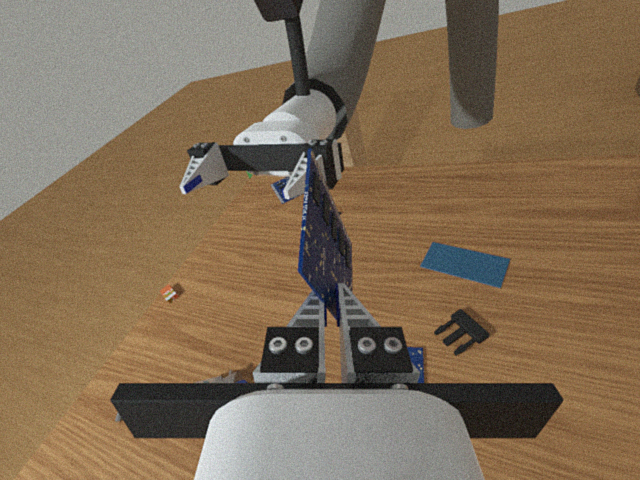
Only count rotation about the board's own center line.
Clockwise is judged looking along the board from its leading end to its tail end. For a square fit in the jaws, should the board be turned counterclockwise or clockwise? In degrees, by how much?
counterclockwise, 17 degrees

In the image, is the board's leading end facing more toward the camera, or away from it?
away
